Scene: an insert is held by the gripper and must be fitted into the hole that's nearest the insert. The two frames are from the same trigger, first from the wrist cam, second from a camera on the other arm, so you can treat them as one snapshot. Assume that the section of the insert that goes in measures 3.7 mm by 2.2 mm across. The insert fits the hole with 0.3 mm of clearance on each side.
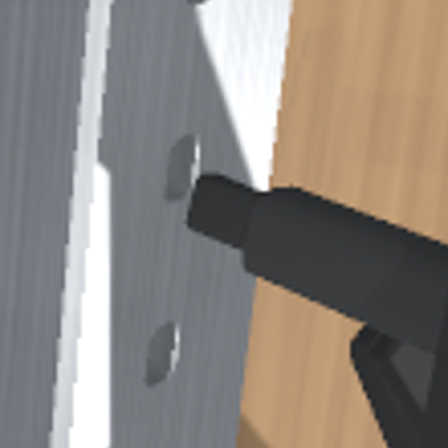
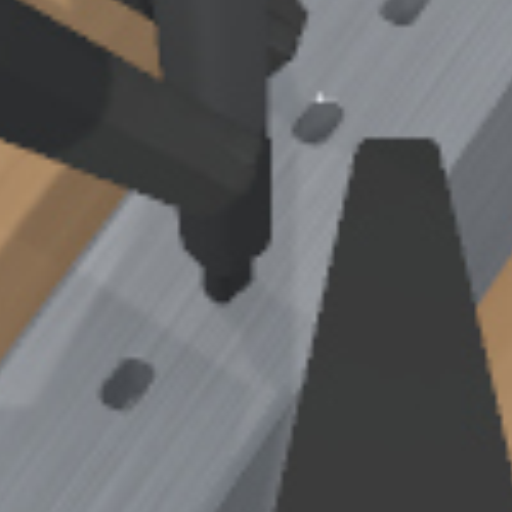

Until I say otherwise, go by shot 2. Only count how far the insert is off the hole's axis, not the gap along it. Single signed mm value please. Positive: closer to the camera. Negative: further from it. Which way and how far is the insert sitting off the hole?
3

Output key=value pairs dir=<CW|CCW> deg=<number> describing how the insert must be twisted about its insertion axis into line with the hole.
dir=CCW deg=13

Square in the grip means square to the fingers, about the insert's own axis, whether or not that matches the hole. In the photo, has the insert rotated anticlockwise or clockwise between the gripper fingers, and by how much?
It has rotated 30° clockwise between the fingers.

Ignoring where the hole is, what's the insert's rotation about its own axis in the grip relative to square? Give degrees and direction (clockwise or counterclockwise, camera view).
30° clockwise
